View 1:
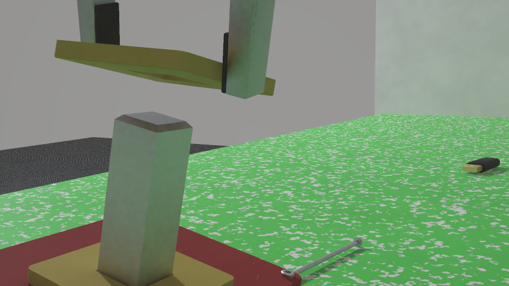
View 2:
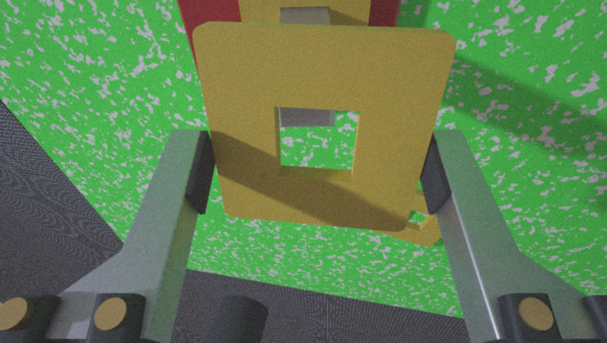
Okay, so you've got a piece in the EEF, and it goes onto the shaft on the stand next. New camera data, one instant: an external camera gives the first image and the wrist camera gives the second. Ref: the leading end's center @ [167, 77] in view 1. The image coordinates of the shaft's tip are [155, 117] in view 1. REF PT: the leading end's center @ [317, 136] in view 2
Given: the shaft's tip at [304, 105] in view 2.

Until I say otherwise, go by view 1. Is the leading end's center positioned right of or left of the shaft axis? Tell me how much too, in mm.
right, 2 mm
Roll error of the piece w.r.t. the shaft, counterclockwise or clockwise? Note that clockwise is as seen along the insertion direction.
clockwise
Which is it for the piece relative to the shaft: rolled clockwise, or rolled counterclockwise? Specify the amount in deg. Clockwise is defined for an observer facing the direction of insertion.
clockwise, 1.6°
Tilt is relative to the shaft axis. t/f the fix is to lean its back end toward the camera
true
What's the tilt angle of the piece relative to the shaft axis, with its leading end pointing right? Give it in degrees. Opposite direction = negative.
-1.7
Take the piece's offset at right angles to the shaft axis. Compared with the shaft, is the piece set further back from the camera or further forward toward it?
Further forward
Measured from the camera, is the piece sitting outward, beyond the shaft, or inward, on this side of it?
Inward
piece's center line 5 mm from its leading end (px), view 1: [170, 61]
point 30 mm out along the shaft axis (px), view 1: [166, 25]
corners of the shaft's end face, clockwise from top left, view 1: [123, 114], [152, 111], [185, 121], [157, 124]
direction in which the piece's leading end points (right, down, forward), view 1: [-0.16, 0.99, 0.02]
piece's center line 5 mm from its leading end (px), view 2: [315, 146]
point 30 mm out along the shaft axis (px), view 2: [303, 182]
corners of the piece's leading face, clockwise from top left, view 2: [200, 20], [451, 28], [401, 219], [231, 204]
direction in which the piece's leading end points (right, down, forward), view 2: [0.12, -0.57, 0.82]
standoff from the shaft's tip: 14 mm
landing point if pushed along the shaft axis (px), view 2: [315, 105]
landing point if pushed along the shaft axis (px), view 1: [162, 120]
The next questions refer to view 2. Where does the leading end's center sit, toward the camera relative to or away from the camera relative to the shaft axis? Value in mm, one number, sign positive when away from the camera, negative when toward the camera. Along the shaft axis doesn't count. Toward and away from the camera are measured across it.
0
